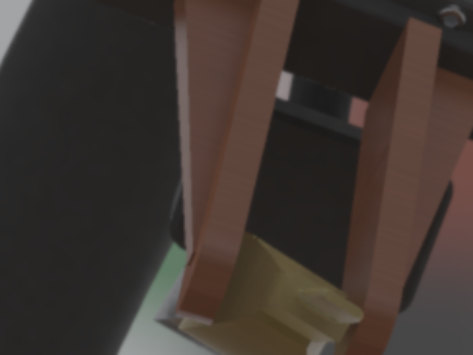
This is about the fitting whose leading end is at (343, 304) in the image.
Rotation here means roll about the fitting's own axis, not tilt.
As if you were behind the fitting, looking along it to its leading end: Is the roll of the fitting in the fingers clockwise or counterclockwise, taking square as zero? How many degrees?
13° counterclockwise
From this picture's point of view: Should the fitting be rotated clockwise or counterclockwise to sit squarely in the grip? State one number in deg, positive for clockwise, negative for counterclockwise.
-13
